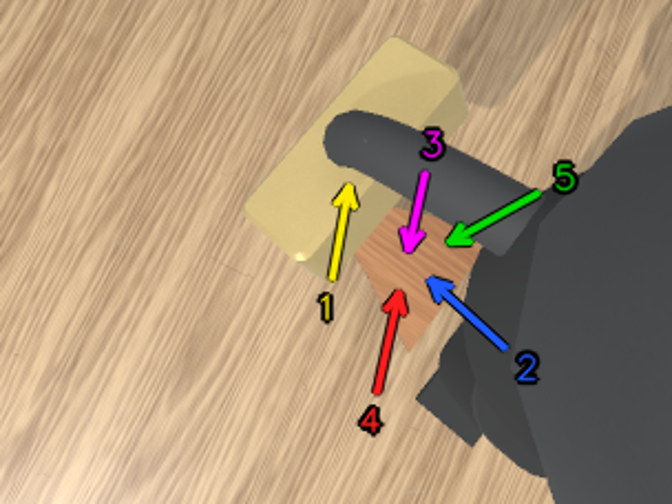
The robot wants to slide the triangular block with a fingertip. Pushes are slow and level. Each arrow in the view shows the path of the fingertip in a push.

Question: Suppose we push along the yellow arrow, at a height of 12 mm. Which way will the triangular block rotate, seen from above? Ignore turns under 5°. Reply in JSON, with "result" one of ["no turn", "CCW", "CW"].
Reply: {"result": "CW"}
